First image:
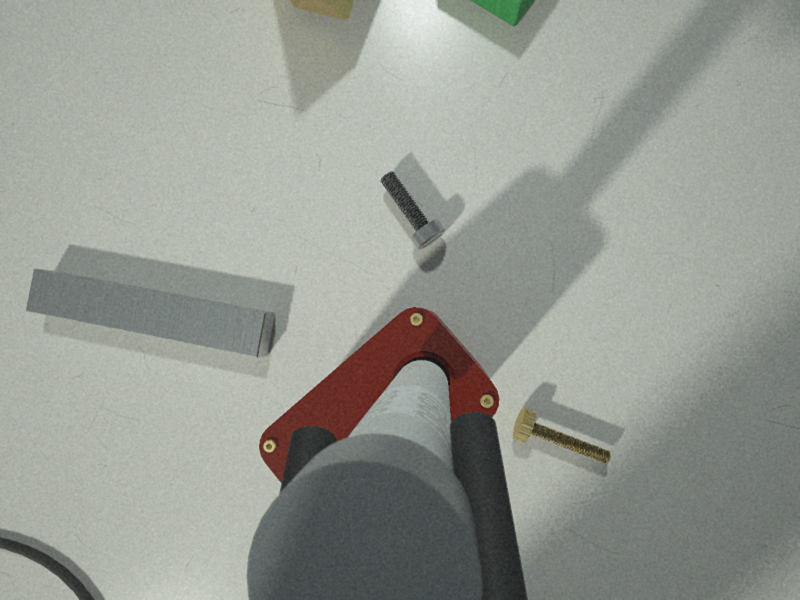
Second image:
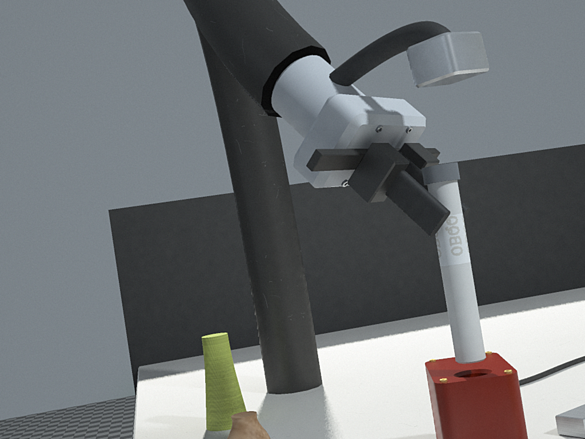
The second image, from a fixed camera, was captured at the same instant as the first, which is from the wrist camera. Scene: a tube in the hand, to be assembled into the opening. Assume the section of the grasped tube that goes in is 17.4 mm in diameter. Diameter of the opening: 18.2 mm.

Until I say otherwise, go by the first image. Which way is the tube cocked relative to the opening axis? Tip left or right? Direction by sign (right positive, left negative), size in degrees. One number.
0
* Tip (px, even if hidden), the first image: x=421, y=386
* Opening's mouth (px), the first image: x=423, y=383
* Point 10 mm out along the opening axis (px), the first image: x=422, y=387
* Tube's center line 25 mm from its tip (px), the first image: x=417, y=399
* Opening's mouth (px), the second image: x=472, y=373
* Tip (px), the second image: x=470, y=360
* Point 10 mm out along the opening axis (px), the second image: x=470, y=356
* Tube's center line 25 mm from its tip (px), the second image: x=464, y=318
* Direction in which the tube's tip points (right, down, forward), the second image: [0.16, 0.99, -0.02]
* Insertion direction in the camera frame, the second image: [0.15, 0.99, -0.03]
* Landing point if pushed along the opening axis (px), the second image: x=472, y=373
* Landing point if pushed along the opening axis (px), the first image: x=422, y=383
